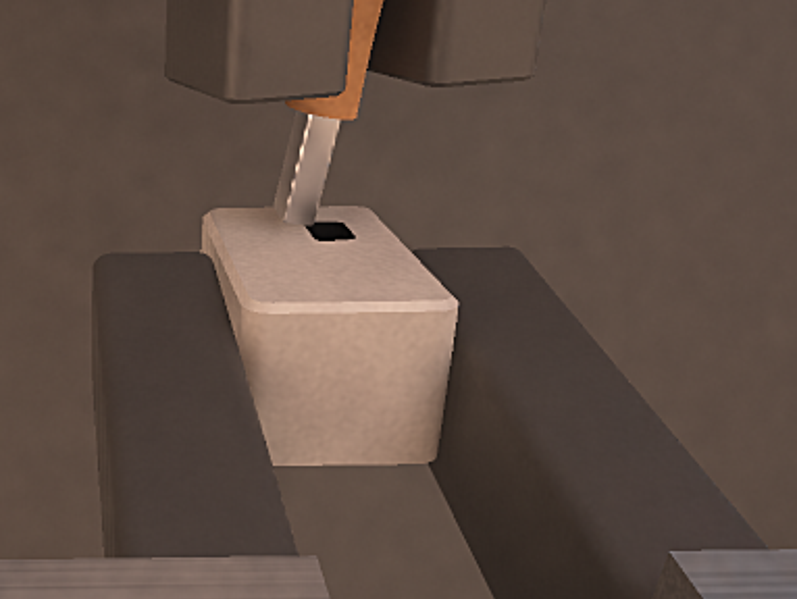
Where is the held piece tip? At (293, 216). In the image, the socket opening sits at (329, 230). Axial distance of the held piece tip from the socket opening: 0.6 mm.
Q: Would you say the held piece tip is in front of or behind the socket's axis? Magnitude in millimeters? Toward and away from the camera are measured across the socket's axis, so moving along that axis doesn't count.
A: Behind, 2.3 mm
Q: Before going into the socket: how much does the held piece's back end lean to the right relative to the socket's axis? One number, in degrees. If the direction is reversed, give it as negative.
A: 9
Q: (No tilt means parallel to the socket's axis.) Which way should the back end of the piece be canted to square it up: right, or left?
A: It should be canted left.
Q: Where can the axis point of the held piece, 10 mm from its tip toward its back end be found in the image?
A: (316, 125)
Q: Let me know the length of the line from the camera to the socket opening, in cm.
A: 12.4 cm
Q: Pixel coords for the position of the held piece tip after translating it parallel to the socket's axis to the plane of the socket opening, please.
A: (292, 222)
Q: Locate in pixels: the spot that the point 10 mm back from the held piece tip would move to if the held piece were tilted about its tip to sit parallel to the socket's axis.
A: (300, 123)
